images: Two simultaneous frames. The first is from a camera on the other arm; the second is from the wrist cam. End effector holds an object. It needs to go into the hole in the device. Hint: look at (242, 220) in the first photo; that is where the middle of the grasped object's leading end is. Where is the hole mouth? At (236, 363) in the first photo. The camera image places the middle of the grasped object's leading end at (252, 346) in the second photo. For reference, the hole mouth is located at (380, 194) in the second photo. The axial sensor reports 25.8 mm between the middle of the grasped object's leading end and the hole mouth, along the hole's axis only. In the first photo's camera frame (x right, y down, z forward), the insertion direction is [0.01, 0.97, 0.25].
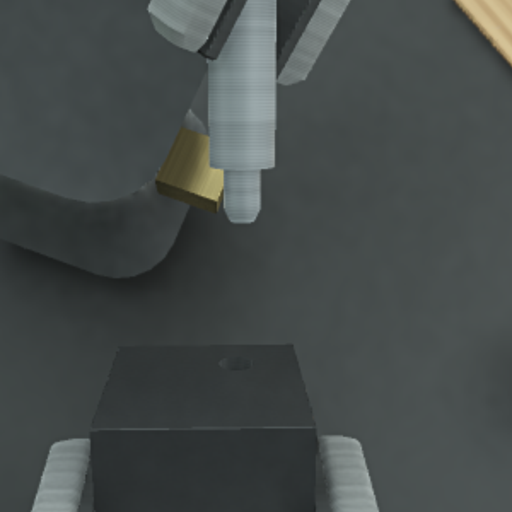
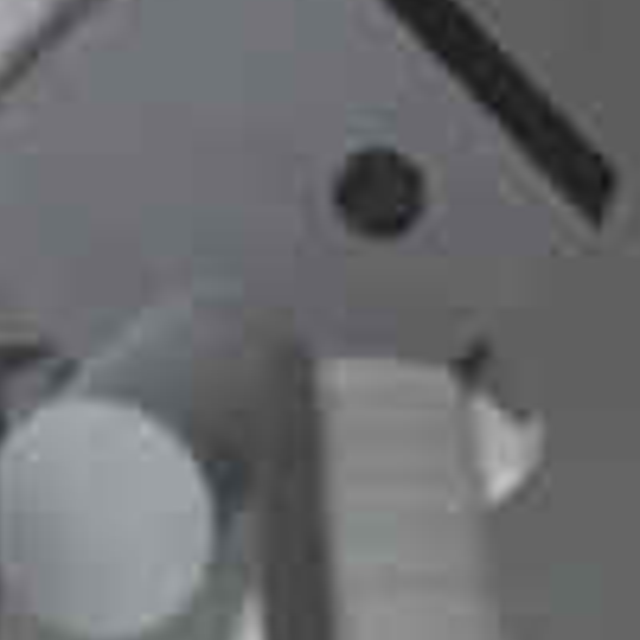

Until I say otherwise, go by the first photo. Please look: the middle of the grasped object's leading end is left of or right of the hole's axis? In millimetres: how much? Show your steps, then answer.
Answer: Tip at (242, 220), hole at (236, 363)
Gap along the axis ≈ 25.8 mm
Pushed straight in, it lands at (242, 374)
Its miss has a component of 6.1 px right
Scale that way ≈ 5.97 px/mm
Offset = 6.1 / 5.97 = 1.0 mm
Answer: right, 1.0 mm

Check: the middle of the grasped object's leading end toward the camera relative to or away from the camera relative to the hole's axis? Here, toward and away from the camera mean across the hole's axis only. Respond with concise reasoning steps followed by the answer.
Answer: The first photo: tip at (242, 220), hole at (236, 363)
The second photo: tip at (252, 346), hole at (380, 194)
Let g be the gap along the axis, d the offset away from the first photo's camera, and s the offset to the right in the first photo
s ≈ 1.0 mm
In the first photo it looks 21.9 mm out along the axis: 0.92 g + 0.39 d = 21.9
In the second photo it looks 10.6 mm out along the axis: 0.23 g - 0.97 d + 0.1 s = 10.6
Solving: g = 25.8 mm, d = -4.7 mm
Answer: toward

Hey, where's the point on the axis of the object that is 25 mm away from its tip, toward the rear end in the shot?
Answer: (241, 53)

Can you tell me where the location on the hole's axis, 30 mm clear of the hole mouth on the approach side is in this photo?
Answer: (235, 189)

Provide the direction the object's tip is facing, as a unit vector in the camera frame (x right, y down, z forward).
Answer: [0.01, 0.97, 0.25]

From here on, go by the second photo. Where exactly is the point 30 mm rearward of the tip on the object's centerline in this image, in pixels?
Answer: (110, 502)

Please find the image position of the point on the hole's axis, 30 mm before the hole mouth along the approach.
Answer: (290, 291)

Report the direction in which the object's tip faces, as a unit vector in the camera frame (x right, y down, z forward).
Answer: [0.22, 0.00, 0.97]

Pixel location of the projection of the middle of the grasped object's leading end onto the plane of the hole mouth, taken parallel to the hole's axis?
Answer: (334, 255)
